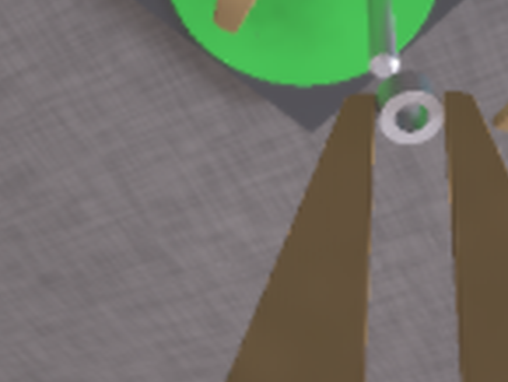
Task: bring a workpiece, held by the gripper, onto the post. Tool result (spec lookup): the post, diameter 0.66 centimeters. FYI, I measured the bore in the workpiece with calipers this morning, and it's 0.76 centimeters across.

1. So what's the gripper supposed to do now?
Tilt the workpiece's tail end 6° left, pivoting on its leading end. Shift the workpiece 4 mm left and 2 mm towards the camera. Then slide it straight on.

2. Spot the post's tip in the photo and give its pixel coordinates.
(383, 69)

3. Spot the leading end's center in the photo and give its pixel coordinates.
(405, 96)

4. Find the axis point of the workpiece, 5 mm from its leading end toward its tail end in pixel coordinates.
(409, 109)

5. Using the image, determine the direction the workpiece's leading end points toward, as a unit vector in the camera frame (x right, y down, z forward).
[-0.12, -0.51, 0.85]

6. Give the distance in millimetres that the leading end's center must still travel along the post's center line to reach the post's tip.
9 mm

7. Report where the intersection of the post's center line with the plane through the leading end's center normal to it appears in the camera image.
(385, 91)
